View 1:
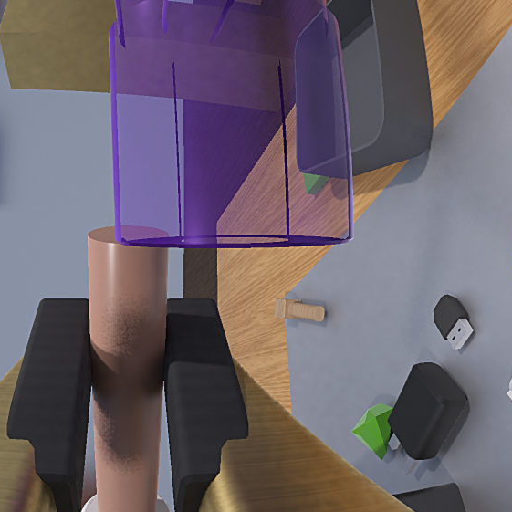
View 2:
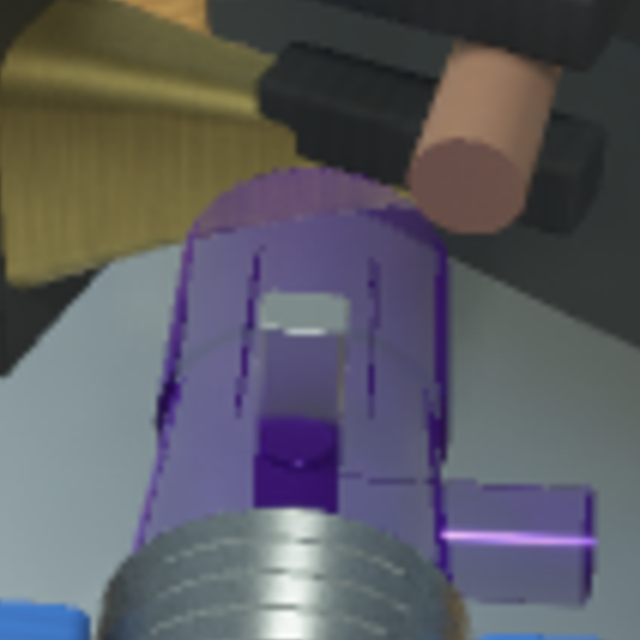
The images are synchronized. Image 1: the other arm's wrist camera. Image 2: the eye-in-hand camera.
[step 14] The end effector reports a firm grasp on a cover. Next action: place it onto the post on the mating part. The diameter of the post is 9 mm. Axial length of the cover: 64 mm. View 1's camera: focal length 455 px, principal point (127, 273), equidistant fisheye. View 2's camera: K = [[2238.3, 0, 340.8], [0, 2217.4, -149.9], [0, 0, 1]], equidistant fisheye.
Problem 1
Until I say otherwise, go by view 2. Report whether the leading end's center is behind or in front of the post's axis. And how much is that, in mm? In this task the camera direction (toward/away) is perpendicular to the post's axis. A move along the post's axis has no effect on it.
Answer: Behind, 11.4 mm

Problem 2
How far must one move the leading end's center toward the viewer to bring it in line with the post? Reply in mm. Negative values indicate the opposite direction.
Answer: 11.4

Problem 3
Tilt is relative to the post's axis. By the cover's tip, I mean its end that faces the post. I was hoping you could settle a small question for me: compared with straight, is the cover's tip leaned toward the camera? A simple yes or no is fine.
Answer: No

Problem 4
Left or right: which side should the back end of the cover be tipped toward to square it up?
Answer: Left
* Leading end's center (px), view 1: (234, 239)
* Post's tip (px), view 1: (128, 234)
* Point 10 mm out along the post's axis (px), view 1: (128, 142)
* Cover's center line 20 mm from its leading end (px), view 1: (222, 22)
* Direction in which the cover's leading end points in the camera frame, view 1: [0.03, 0.99, 0.12]
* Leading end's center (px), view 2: (315, 274)
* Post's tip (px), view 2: (466, 187)
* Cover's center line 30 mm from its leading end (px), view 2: (292, 543)
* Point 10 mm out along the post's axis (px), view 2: (440, 268)
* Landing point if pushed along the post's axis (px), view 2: (321, 258)
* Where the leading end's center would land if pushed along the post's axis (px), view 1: (232, 262)

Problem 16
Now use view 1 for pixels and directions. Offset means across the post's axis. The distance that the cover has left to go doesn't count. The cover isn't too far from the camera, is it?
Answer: No, it isn't.

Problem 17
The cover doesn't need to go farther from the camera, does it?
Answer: Yes, it does.
